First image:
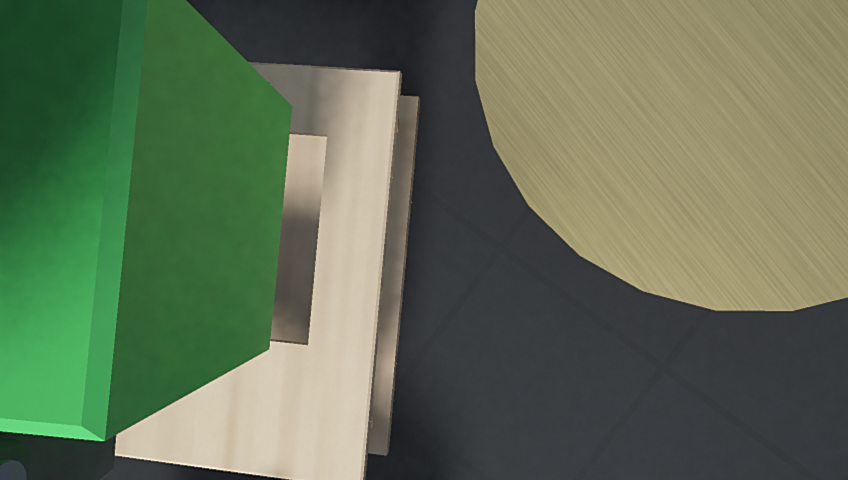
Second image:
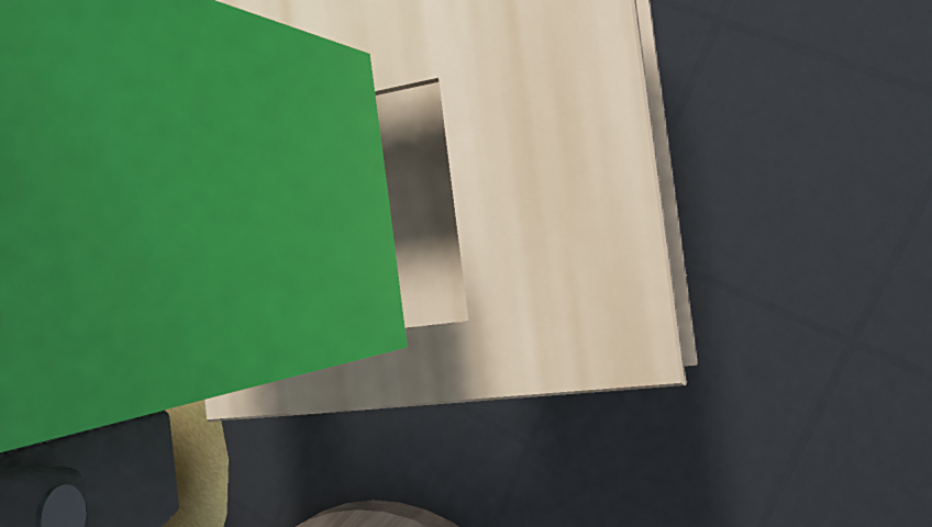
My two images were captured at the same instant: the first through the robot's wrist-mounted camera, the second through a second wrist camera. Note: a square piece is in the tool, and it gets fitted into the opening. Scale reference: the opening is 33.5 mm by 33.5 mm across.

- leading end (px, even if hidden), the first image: [163, 217]
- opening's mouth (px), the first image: [217, 230]
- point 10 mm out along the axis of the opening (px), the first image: [189, 229]
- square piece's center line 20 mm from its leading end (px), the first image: [98, 208]
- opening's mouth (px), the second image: [344, 216]
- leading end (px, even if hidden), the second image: [278, 221]
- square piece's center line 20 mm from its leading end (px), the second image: [150, 220]
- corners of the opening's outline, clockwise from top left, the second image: [231, 122], [438, 77], [468, 321], [257, 344]
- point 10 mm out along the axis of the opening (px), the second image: [308, 213]
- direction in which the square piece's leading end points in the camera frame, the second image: [0.44, -0.04, 0.90]
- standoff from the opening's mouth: 18 mm
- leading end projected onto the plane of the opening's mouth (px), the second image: [346, 226]
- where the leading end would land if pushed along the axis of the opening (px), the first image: [216, 222]

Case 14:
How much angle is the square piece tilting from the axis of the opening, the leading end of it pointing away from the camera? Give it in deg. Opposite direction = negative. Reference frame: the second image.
-6

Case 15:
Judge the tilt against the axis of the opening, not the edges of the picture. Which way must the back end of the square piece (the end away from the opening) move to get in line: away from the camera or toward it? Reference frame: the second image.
Toward it

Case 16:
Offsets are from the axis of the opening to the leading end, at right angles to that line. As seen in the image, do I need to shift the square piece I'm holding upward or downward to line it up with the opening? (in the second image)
upward

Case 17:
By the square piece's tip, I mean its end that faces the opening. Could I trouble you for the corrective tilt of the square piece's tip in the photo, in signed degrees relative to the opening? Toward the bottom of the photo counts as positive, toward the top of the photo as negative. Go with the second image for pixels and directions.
+2°

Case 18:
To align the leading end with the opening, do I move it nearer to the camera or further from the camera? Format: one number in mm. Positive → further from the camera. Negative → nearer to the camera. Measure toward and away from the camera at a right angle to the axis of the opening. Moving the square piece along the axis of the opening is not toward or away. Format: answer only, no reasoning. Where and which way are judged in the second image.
1

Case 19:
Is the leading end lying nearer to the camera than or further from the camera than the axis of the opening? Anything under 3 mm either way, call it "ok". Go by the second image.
ok
